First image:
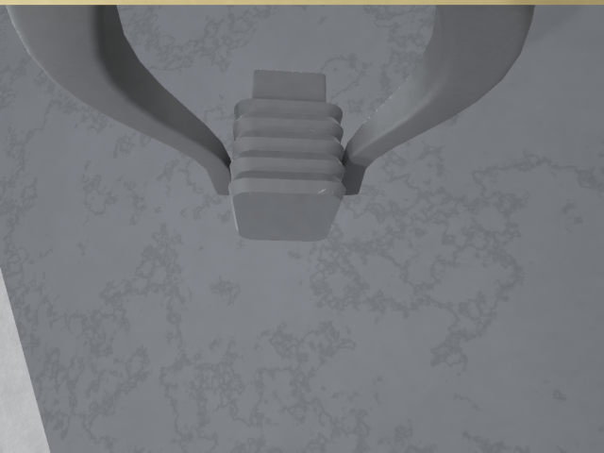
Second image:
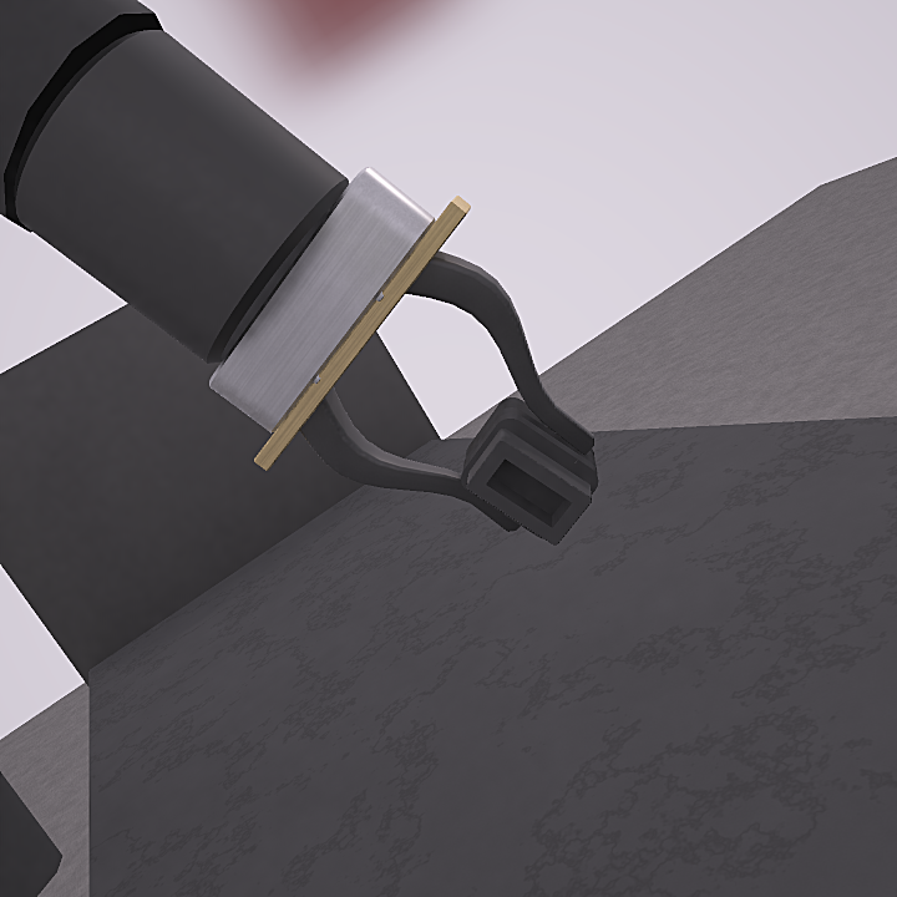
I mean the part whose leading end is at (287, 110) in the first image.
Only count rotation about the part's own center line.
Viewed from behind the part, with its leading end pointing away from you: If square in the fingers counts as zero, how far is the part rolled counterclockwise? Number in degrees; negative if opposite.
-4.6
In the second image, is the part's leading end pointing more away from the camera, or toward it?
Toward
